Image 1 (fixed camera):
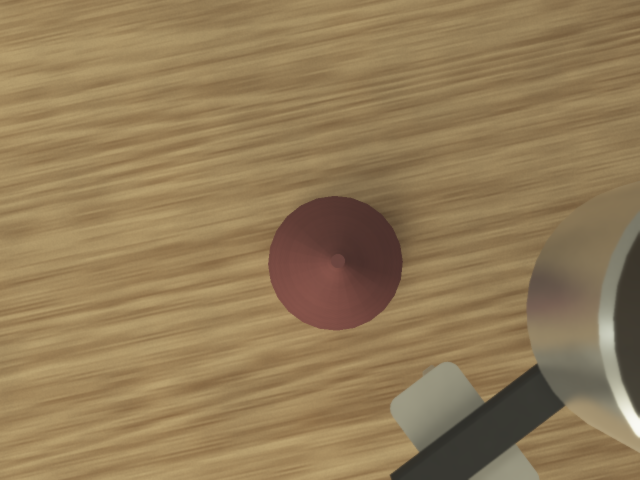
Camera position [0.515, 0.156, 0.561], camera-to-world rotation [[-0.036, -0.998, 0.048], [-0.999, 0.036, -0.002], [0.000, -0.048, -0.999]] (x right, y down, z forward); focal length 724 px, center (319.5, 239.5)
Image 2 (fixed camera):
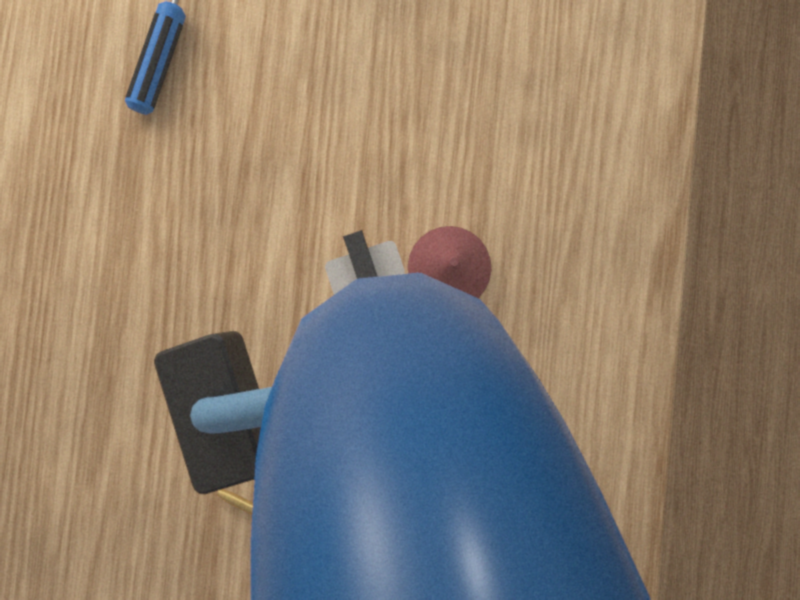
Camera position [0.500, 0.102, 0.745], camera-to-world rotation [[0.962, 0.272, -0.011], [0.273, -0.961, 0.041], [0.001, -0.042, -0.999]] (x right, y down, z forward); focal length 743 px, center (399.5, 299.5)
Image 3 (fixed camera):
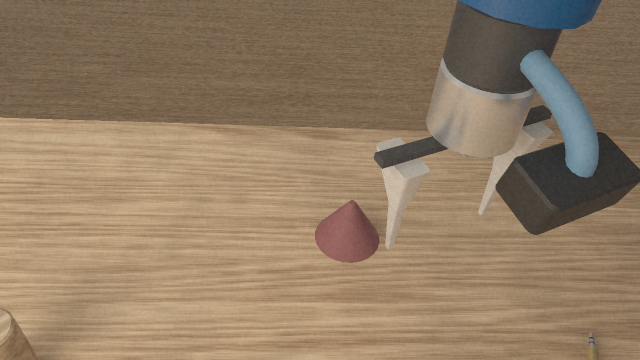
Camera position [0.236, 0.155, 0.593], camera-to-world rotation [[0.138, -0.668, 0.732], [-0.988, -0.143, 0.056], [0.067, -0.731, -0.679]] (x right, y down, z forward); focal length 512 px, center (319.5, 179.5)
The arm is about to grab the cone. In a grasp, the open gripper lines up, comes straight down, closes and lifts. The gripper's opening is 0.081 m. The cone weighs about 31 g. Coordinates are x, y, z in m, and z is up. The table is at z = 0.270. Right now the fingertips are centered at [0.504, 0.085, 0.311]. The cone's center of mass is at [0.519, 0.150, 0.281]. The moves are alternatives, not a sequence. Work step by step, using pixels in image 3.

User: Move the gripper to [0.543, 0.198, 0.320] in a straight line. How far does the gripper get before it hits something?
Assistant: Path of the gripper's tip: [437, 229] to [297, 166]
Height above the table: 0.041 m to 0.050 m
Nothing is in the way.
Answer: All the way

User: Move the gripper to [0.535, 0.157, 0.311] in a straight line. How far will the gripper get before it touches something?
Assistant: Path of the gripper's tip: [437, 229] to [344, 187]
Height above the table: 0.041 m to 0.041 m
Nothing is in the way.
Answer: All the way

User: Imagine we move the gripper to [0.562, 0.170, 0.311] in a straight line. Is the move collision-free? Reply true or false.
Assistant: Path of the gripper's tip: [437, 229] to [333, 164]
Height above the table: 0.041 m to 0.041 m
Nothing is in the way.
Answer: true
